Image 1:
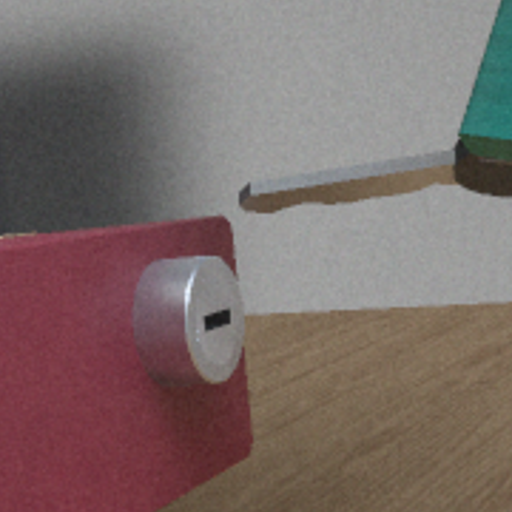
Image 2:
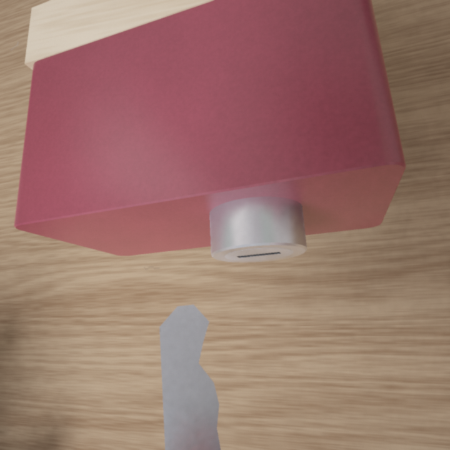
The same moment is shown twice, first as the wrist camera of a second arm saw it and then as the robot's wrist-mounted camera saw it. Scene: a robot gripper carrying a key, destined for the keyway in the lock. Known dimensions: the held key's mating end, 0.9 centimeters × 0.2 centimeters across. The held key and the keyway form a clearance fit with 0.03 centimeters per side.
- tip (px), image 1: (242, 202)
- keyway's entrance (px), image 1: (217, 319)
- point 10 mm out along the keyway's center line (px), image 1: (274, 317)
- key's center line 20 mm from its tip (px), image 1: (376, 181)
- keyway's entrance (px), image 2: (258, 254)
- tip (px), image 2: (185, 306)
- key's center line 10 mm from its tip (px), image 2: (190, 369)
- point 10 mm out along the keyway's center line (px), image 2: (262, 301)
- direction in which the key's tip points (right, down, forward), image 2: [-0.11, -0.94, 0.33]
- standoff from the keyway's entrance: 11 mm
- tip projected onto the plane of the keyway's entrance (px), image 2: (184, 244)
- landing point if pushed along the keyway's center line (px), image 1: (177, 209)
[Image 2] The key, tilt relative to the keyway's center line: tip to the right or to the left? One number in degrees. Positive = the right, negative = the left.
-4
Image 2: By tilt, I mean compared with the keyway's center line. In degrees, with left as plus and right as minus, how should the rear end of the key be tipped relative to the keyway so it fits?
+4°
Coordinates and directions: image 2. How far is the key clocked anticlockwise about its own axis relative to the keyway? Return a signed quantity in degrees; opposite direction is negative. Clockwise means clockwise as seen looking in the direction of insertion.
-22
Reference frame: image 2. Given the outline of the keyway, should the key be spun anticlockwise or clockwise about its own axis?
anticlockwise
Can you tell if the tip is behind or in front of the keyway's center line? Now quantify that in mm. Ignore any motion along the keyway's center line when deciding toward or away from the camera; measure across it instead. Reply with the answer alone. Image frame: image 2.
in front, 15 mm
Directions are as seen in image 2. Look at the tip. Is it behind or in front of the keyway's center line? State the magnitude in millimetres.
in front, 15 mm
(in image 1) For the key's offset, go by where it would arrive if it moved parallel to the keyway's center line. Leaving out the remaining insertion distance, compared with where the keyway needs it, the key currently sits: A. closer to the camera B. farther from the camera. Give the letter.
A
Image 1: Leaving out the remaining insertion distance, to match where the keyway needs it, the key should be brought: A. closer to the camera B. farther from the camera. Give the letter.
B
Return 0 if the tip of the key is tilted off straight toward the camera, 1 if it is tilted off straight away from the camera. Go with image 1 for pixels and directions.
0
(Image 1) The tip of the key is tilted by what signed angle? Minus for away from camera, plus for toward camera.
+4°
